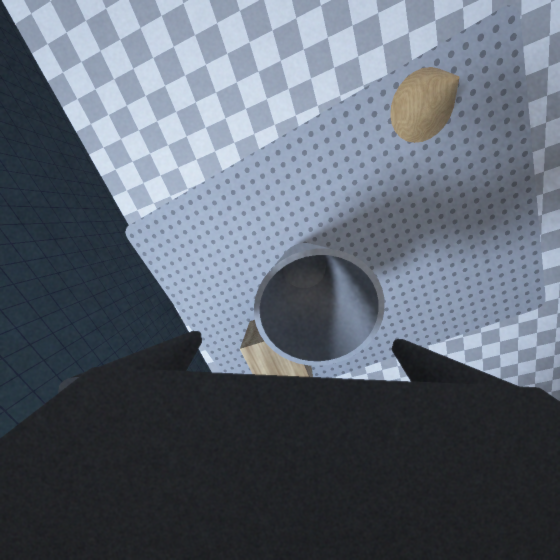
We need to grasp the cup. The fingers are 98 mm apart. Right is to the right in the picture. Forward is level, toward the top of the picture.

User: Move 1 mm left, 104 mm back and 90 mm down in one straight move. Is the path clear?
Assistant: Yes.
